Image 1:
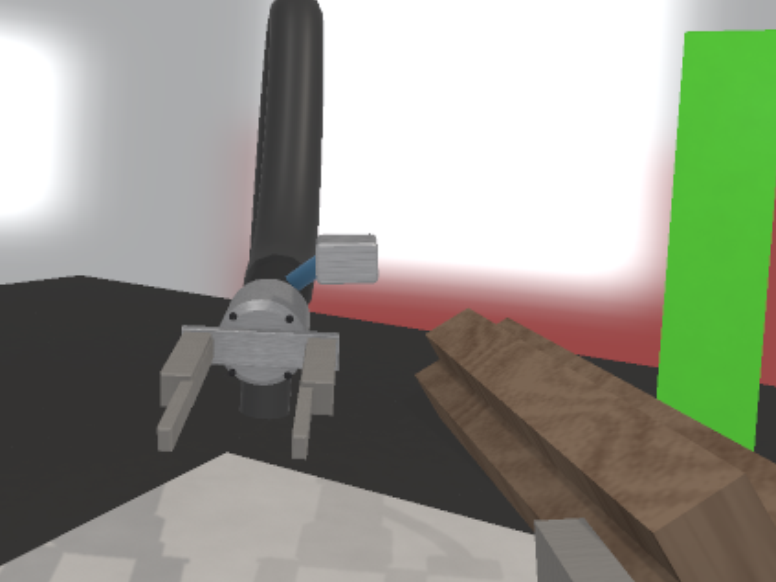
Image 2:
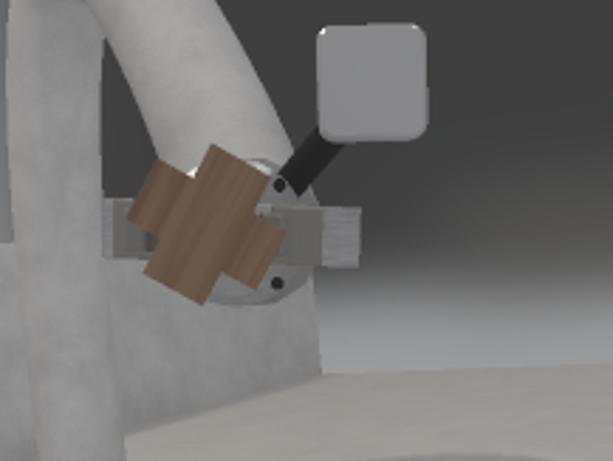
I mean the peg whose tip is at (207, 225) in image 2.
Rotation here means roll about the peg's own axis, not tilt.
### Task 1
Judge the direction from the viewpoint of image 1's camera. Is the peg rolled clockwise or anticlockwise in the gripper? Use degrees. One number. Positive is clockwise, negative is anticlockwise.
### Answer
-27
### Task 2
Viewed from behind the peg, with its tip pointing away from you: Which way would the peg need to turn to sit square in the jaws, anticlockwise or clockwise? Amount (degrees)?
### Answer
Clockwise, 27 deg
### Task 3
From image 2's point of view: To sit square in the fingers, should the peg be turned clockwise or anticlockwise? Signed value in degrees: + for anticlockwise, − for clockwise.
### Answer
+27
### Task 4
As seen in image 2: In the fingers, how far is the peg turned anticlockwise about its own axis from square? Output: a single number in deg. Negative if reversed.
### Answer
-27
